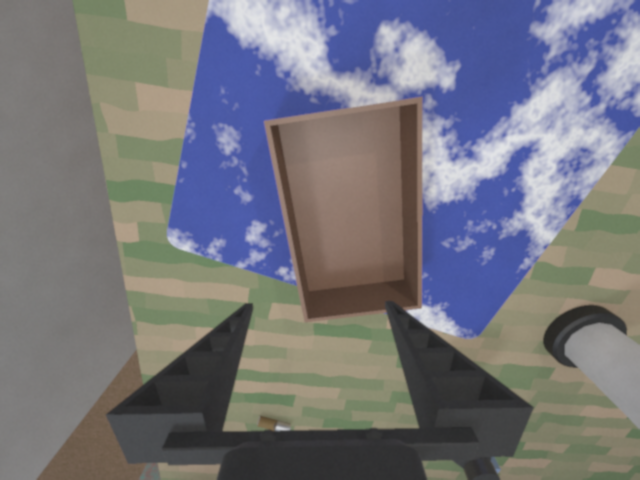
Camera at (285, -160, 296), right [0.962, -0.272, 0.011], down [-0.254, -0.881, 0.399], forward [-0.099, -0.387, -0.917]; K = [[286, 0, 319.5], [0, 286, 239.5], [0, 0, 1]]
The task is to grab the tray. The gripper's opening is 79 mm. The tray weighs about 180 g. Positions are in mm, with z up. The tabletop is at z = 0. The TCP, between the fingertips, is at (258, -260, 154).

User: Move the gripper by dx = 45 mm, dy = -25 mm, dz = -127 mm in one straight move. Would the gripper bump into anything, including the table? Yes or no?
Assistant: Yes

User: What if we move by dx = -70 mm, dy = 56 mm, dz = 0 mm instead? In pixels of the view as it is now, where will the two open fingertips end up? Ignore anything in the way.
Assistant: (95, 253) and (240, 251)

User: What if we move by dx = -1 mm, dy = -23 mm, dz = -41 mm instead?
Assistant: (274, 297) and (377, 295)

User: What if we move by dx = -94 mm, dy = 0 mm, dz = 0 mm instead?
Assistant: (114, 339) and (239, 337)

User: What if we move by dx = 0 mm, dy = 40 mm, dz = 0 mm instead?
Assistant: (226, 247) and (371, 245)
